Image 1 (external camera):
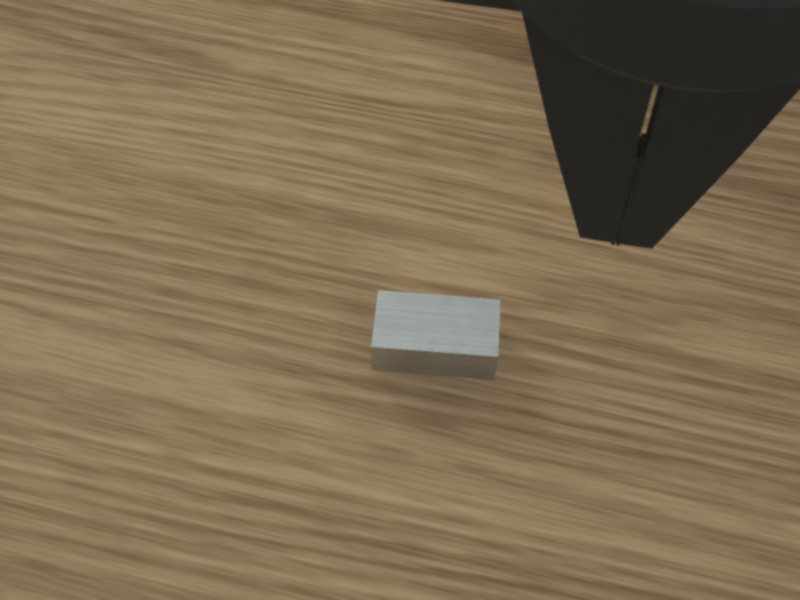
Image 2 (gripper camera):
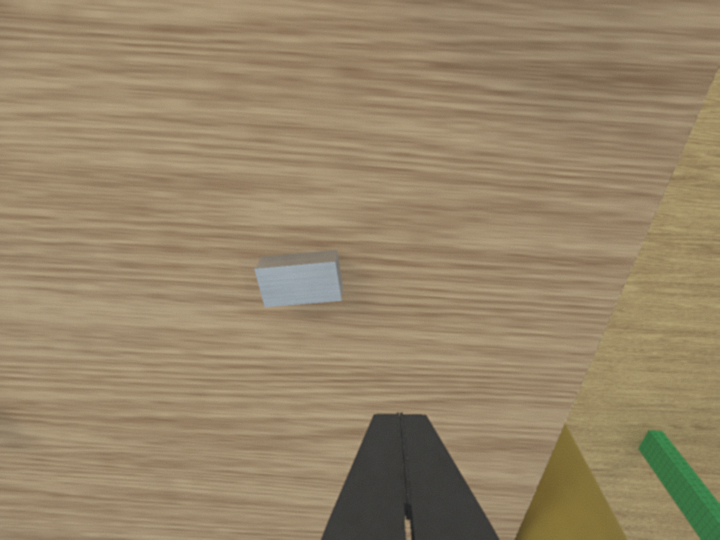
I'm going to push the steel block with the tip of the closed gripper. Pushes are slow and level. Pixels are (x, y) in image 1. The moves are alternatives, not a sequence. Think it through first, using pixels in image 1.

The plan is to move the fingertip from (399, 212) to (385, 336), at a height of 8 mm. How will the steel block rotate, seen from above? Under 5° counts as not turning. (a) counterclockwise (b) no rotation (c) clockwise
Center of mass: (436, 335)
Looking along the push, its line passes 15 mm right of the center of mass.
Pushing on the right turns it counterclockwise.
Answer: a

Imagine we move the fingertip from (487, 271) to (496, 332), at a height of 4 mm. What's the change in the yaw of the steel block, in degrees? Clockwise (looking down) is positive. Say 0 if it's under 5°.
Center of mass: (436, 335)
Looking along the push, its line passes 19 mm left of the center of mass.
Pushing on the left turns it clockwise.
Answer: 23
